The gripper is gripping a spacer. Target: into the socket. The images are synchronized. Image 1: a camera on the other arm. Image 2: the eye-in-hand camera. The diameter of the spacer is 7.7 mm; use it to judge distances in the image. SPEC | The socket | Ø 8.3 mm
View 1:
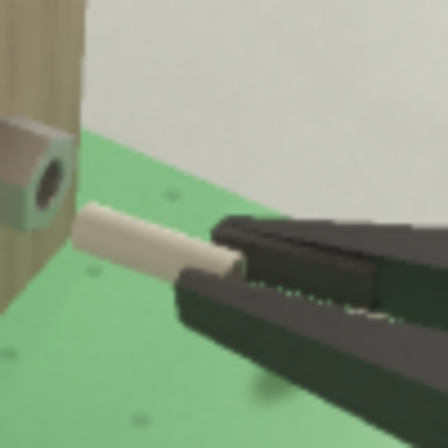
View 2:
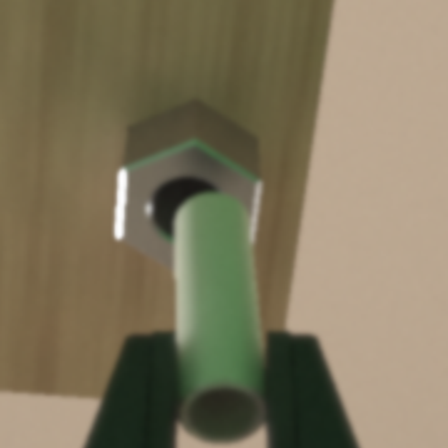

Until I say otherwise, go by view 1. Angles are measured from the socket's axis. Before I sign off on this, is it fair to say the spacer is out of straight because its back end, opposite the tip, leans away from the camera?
No
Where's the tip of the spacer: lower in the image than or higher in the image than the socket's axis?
Lower
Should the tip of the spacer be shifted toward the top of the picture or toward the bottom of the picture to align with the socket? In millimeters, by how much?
Up, 4.2 mm
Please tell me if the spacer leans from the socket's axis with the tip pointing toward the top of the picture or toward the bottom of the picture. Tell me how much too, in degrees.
Down, 1.8°
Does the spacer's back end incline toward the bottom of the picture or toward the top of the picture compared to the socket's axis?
Up
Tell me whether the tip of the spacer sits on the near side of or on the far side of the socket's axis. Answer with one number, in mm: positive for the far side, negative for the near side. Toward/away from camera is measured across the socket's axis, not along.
0.6
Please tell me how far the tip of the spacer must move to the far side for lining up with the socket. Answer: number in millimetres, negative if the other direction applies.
-0.6
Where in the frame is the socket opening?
(50, 184)
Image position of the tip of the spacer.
(83, 226)
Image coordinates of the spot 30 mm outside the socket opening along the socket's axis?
(224, 251)
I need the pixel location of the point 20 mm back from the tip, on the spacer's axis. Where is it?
(198, 266)
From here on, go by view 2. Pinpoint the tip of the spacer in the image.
(212, 223)
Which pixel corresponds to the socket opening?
(188, 211)
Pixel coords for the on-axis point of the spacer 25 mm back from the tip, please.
(222, 403)
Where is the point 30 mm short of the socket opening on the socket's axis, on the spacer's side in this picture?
(180, 393)
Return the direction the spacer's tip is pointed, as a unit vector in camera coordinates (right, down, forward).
[-0.04, -0.49, 0.87]
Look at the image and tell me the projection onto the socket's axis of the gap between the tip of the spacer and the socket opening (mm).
7.5 mm
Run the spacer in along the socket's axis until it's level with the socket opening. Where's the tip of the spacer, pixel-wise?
(212, 186)
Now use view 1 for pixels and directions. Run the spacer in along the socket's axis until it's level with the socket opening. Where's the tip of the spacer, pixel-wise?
(41, 210)
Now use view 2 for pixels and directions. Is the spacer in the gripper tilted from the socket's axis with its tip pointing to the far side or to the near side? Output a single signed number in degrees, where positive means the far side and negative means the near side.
-5.0
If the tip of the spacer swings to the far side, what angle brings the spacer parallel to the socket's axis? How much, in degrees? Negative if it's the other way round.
5.0
